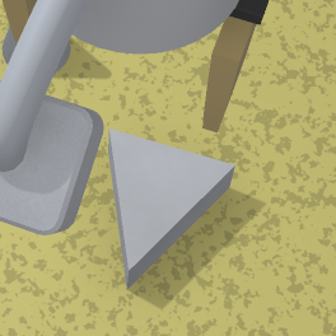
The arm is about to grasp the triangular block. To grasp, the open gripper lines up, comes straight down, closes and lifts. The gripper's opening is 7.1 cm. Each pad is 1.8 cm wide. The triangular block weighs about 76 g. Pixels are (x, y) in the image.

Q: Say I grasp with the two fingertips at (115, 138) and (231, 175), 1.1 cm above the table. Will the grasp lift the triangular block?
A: No
